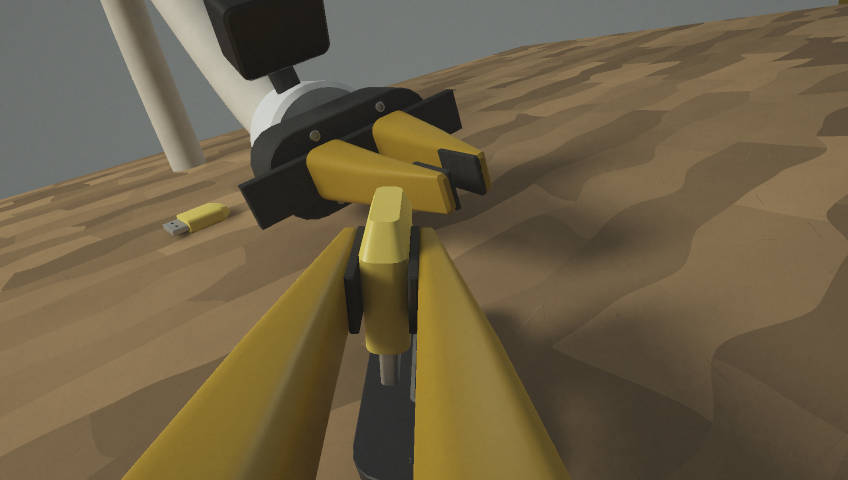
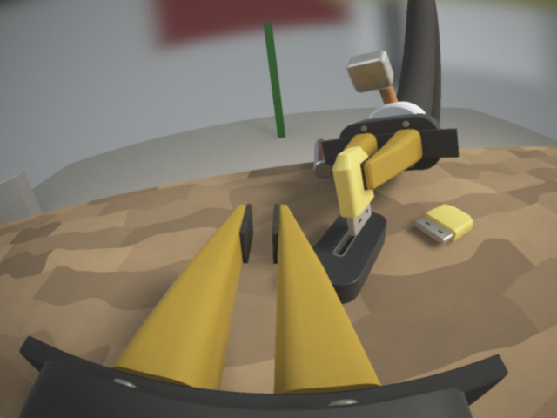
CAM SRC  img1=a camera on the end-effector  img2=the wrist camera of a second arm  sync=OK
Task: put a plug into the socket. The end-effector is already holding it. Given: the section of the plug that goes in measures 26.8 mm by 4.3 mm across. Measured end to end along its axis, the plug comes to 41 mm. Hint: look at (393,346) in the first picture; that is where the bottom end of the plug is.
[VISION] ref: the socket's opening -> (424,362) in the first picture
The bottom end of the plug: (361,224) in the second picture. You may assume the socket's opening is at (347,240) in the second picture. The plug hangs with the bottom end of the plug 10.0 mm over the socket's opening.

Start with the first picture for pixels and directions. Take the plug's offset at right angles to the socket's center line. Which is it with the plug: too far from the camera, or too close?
Too close to the camera, 2.7 mm.
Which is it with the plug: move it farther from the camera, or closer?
Move it farther from the camera, 2.7 mm.
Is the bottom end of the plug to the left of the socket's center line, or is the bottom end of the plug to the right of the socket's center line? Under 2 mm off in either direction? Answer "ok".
Left
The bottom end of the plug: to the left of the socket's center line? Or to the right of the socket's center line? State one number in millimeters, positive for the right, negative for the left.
-6.8
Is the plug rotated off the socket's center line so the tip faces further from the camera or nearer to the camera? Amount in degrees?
6° further
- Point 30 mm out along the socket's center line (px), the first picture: (400,268)
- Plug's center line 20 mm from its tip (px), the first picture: (390,282)
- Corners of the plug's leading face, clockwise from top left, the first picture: (388,314), (403,314), (398,386), (380,386)
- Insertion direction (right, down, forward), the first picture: [0.20, 0.89, 0.41]
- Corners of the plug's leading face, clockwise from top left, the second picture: (365,213), (371,214), (356,236), (348,235)
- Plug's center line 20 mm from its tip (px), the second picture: (356,189)
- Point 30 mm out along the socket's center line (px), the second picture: (348,192)
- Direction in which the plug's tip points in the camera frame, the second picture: [0.24, 0.91, 0.33]
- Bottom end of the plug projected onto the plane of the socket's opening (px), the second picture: (360,238)
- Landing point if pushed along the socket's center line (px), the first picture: (401,375)
